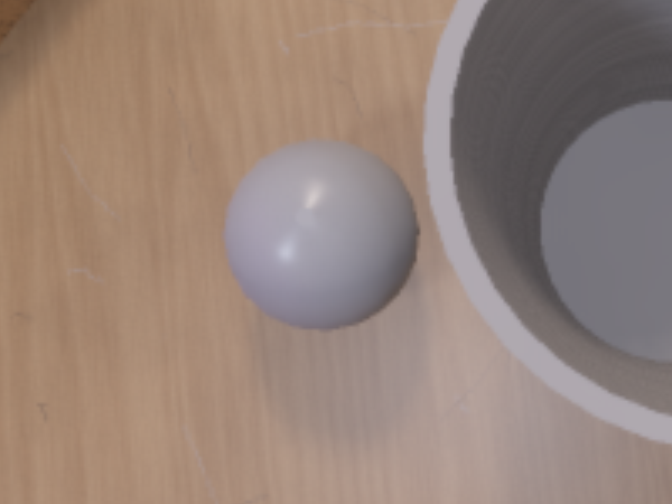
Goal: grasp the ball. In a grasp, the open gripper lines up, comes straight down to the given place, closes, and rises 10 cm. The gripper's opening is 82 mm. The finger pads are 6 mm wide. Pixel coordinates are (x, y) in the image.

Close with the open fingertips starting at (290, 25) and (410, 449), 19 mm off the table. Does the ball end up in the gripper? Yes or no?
Yes
